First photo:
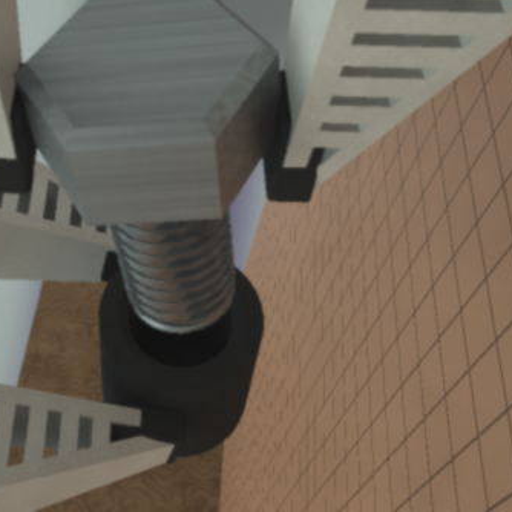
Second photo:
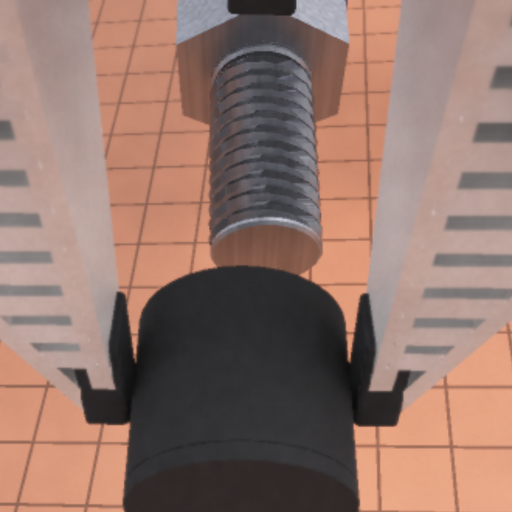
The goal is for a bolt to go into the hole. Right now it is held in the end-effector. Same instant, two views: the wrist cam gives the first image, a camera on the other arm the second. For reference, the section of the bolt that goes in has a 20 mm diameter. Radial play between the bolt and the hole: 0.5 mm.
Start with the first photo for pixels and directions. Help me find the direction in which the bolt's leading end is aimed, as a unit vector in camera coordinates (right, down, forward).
[0.13, 0.69, 0.71]

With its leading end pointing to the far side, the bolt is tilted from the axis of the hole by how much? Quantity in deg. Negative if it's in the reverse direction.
-0.3

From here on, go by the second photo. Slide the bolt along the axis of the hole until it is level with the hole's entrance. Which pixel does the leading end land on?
(267, 329)

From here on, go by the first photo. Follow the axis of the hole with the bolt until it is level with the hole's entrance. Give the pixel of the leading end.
(177, 331)

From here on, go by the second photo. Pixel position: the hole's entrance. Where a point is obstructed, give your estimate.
(242, 331)

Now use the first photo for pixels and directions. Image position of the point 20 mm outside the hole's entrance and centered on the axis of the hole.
(186, 255)

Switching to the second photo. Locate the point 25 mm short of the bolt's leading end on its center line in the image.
(262, 138)

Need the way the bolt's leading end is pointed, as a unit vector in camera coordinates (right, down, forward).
[0.01, 0.91, -0.41]

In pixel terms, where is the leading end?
(266, 255)

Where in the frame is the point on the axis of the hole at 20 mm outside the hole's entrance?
(242, 238)

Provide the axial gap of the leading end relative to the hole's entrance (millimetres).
15.5

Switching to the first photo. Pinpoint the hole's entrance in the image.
(181, 314)

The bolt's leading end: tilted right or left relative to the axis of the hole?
Right

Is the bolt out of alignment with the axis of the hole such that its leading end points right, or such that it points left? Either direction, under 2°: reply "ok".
Right

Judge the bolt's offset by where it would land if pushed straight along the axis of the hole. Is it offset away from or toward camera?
Toward

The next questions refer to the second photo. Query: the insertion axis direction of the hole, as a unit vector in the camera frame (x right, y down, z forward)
[-0.01, 0.84, -0.53]

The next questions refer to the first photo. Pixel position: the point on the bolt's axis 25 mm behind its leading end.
(166, 199)

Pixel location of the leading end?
(181, 288)

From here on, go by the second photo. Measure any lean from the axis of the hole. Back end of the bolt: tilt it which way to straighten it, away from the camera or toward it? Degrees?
Away from the camera, 8.4°

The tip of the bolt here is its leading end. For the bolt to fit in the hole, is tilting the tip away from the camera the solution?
No
